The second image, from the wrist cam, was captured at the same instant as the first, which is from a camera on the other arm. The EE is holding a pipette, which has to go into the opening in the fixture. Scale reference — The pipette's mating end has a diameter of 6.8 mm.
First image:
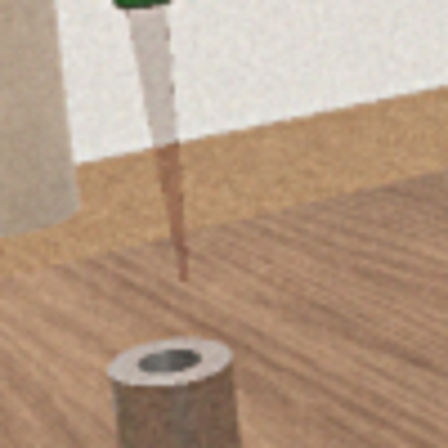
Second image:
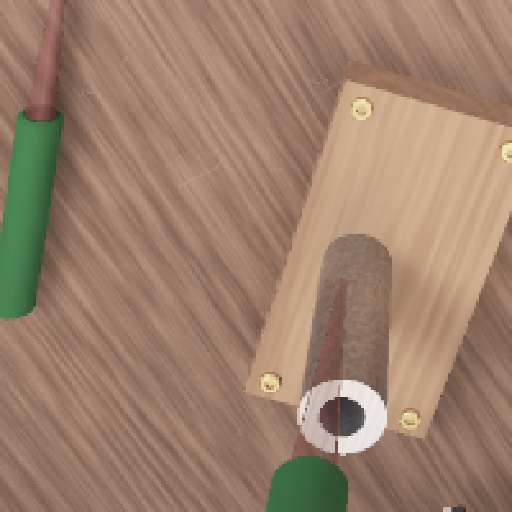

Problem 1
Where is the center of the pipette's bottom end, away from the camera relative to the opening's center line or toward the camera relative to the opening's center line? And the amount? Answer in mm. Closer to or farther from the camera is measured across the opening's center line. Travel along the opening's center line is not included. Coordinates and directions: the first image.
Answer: away, 30.7 mm

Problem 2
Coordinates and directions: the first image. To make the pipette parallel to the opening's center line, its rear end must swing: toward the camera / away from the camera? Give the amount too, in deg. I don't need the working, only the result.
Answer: toward, 1°

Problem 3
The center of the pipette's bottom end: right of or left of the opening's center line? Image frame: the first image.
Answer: right

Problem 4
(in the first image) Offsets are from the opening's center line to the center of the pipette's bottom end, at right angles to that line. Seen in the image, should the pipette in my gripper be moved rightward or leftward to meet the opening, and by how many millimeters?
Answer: Leftward, 3.6 mm
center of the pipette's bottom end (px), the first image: [185, 281]
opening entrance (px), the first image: [169, 361]
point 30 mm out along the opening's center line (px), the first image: [144, 146]
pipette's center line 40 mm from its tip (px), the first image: [150, 34]
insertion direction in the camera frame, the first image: [0.11, 0.99, 0.07]
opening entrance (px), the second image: [342, 417]
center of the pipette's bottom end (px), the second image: [343, 280]
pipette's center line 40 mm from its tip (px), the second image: [315, 455]
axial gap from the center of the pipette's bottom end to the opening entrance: 1.2 mm
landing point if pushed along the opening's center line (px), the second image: [344, 276]
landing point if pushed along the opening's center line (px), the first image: [186, 289]
